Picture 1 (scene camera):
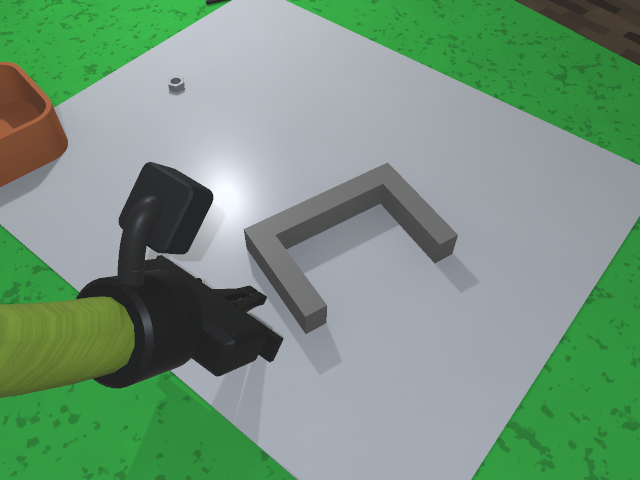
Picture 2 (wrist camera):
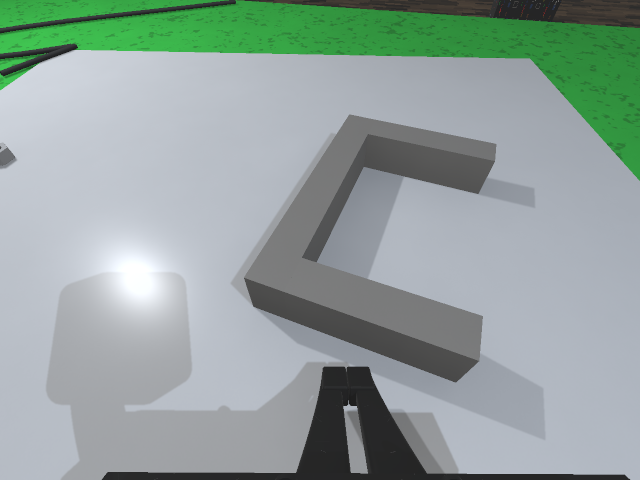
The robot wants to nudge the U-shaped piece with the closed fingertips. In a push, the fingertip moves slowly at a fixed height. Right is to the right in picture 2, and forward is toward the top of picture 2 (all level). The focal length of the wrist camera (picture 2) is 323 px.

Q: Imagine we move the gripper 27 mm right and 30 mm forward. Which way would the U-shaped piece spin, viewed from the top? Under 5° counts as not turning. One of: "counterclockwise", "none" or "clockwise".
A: counterclockwise

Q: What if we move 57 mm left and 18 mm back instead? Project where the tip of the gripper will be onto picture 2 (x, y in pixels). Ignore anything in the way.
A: (187, 428)

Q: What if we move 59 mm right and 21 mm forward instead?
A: (479, 325)
